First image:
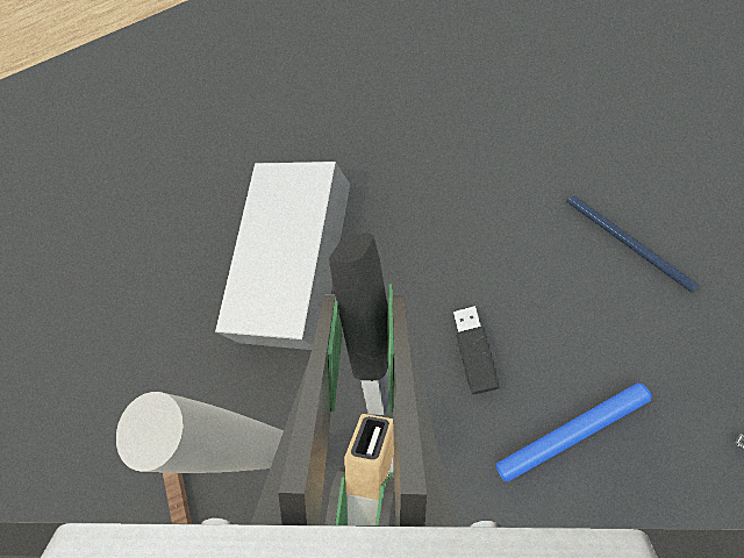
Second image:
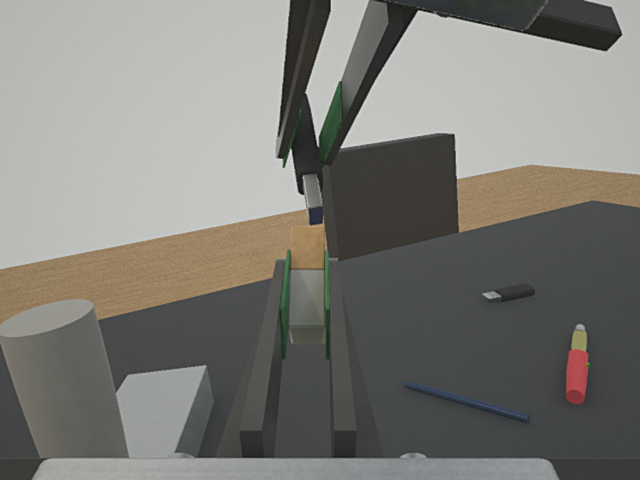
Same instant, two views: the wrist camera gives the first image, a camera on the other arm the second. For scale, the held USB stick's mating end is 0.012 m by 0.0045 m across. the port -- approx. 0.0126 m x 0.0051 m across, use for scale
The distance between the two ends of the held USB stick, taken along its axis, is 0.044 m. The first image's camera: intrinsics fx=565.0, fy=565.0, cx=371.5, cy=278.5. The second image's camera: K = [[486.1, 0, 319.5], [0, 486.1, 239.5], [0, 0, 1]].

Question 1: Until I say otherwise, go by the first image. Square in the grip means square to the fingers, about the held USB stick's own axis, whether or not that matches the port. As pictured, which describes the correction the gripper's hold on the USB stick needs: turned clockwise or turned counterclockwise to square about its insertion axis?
It needs to be turned counterclockwise.
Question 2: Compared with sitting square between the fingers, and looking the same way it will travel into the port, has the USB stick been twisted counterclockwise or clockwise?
clockwise
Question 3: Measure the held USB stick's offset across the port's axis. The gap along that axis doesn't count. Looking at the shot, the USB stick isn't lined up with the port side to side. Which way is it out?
Right
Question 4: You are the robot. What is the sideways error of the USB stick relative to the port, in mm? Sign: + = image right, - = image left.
+3.0 mm
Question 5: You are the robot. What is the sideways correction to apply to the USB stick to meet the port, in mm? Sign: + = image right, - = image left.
-3.0 mm
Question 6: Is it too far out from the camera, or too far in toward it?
Too far out from the camera, 3.4 mm.
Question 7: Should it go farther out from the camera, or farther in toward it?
Farther in toward the camera, 3.4 mm.
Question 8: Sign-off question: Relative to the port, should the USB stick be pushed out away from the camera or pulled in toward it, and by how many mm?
In toward the camera, 3.4 mm
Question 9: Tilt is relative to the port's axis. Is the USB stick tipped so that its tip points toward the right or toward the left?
Its tip points toward the right.
